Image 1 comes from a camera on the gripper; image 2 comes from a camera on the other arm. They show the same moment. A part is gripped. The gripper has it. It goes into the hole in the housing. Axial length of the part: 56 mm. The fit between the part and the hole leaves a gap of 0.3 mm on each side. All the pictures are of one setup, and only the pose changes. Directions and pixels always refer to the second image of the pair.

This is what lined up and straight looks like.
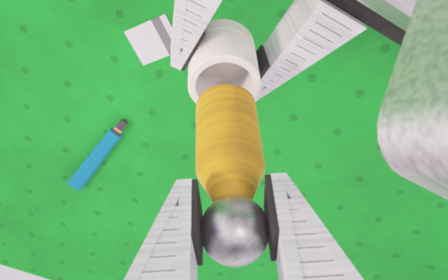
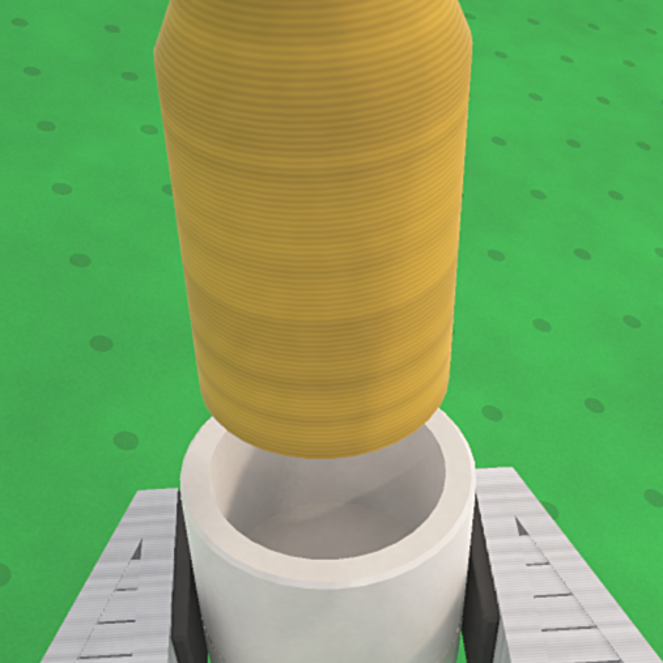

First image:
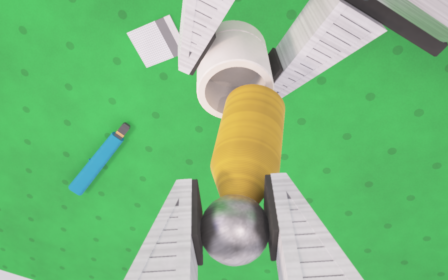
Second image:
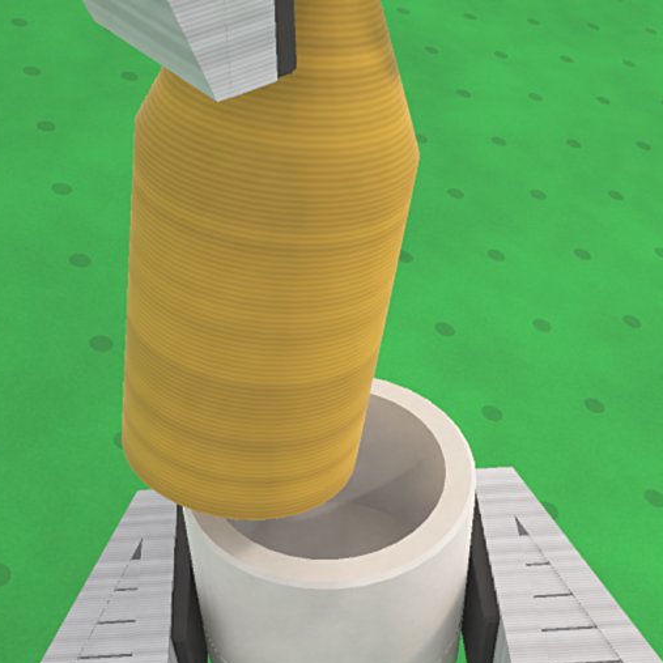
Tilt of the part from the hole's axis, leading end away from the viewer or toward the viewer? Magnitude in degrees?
6 degrees toward
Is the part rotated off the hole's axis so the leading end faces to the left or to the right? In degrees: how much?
10 degrees left

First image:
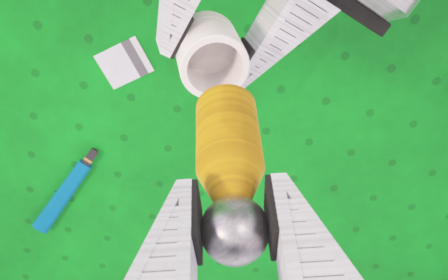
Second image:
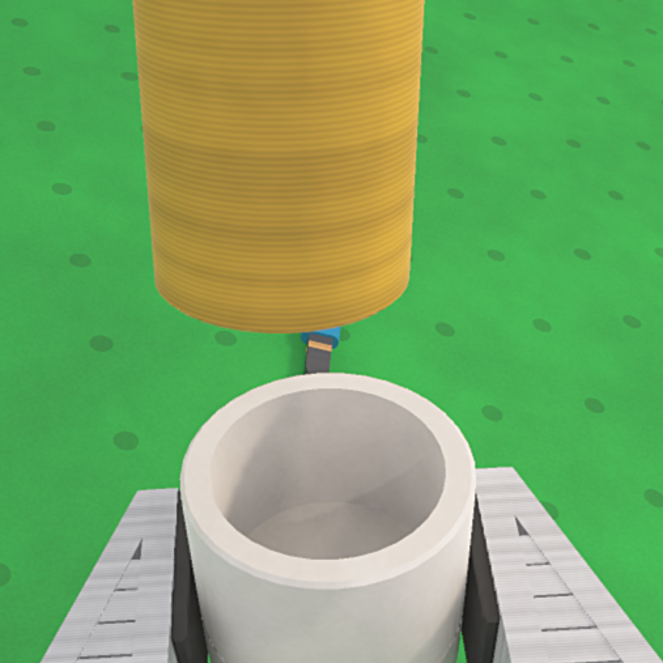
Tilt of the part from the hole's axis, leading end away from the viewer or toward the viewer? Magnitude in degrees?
11 degrees toward
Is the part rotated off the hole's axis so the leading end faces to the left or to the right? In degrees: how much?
2 degrees left
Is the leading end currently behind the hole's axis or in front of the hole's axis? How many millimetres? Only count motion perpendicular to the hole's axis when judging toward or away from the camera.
3.8 mm behind

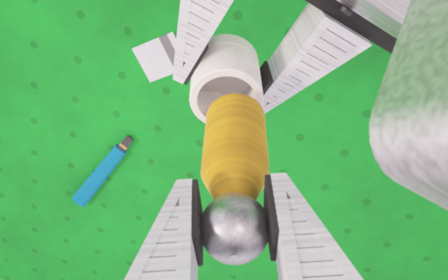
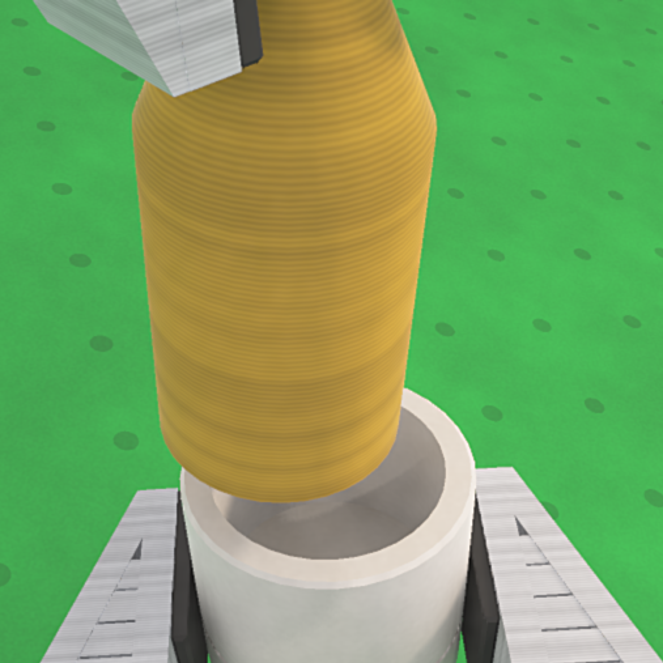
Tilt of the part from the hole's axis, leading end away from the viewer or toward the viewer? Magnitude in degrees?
2 degrees away
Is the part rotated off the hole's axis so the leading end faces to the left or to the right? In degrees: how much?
4 degrees left
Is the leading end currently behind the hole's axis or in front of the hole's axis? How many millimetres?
0.6 mm behind
